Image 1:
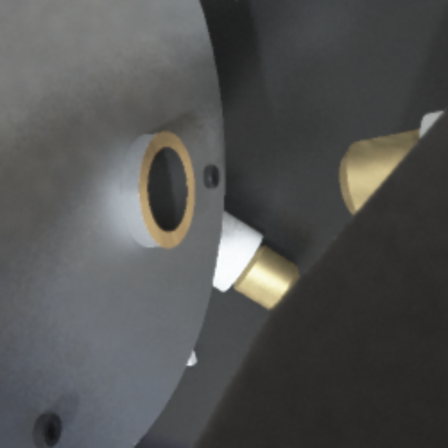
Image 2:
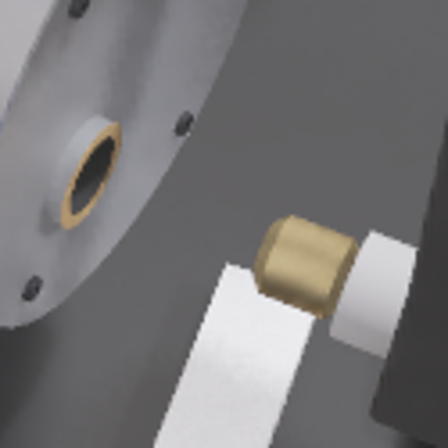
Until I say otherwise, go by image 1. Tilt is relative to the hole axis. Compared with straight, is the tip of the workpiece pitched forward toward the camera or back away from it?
The tip is pitched back away from the camera.

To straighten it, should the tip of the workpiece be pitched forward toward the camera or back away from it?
The tip should be pitched forward toward the camera.

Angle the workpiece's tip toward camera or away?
toward

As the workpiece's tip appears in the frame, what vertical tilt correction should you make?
Tip tilted up

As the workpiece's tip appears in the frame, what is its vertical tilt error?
Tip tilted down

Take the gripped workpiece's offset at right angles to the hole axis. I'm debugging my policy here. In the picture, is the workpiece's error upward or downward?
Downward

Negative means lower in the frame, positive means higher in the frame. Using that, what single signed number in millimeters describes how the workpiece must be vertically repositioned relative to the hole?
+1.1 mm

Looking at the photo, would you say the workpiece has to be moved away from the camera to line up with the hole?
Yes

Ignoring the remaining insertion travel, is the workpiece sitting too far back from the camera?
No.

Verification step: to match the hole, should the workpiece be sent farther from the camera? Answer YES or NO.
YES
